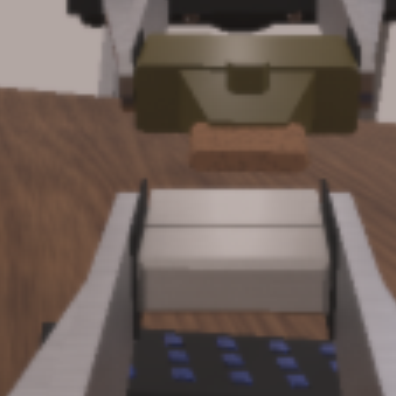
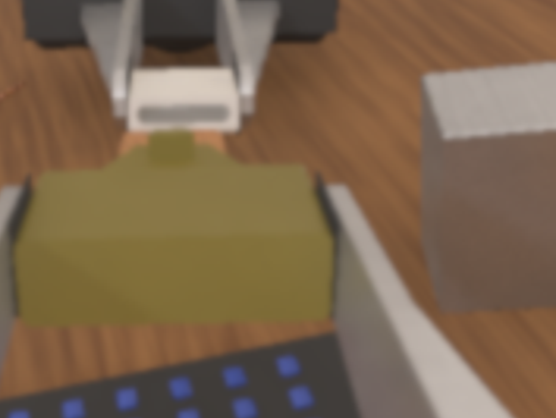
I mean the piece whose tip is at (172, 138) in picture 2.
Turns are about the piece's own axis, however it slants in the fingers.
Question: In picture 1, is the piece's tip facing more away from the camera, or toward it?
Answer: toward
